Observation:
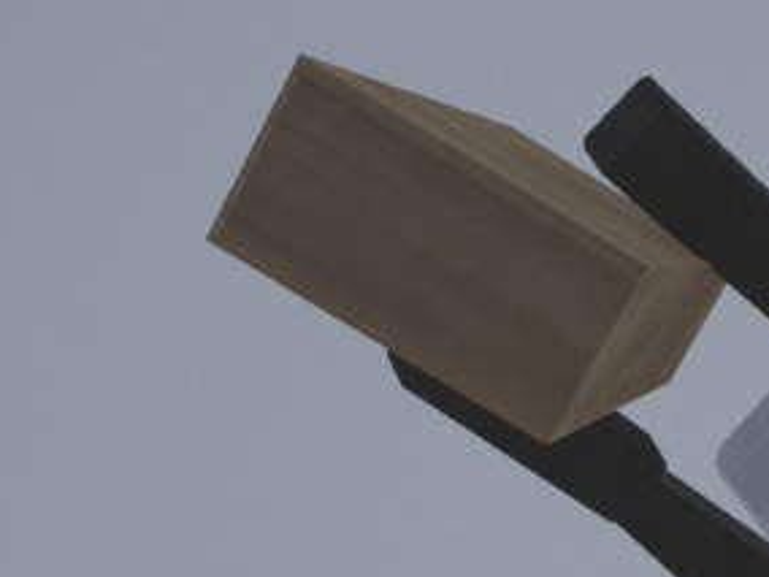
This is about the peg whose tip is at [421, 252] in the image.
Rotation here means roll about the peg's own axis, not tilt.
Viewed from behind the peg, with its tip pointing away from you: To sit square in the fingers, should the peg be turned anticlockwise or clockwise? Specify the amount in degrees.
15° anticlockwise
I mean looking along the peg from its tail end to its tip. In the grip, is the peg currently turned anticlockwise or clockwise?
Clockwise
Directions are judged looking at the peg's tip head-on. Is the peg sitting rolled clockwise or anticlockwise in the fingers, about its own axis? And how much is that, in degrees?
15° anticlockwise
